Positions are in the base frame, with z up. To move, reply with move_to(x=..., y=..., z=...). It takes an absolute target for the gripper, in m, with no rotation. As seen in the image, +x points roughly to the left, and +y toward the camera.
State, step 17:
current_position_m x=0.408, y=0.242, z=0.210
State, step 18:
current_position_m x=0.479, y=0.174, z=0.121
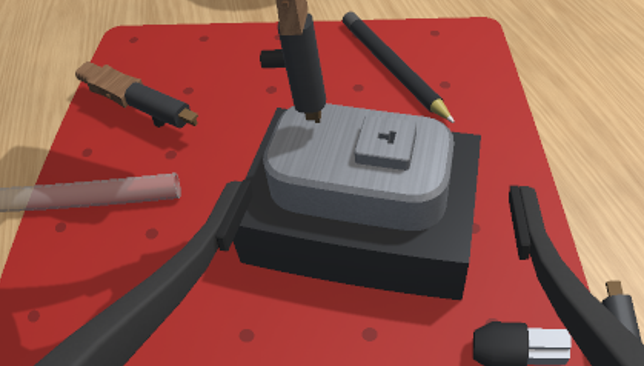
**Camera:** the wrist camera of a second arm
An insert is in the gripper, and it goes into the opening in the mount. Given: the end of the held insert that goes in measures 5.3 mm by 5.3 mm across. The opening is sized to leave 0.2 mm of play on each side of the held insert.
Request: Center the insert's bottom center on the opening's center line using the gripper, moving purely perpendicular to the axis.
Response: move_to(x=0.453, y=0.183, z=0.121)
